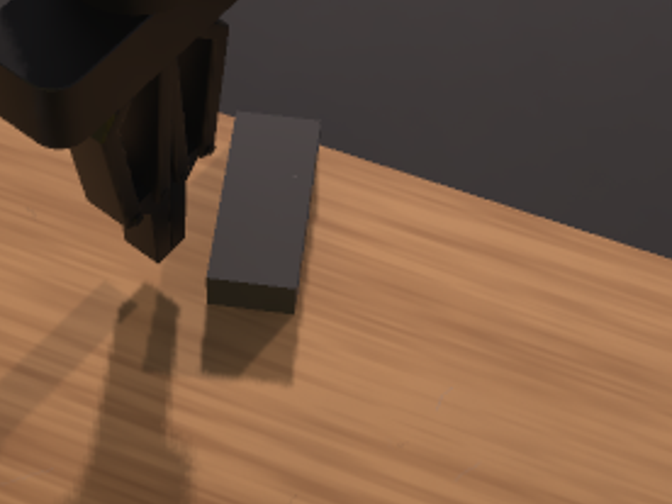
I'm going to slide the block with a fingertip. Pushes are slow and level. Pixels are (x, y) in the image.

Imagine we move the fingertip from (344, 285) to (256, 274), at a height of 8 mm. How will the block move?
It slides, and turns clockwise by about 30° (seen from above).
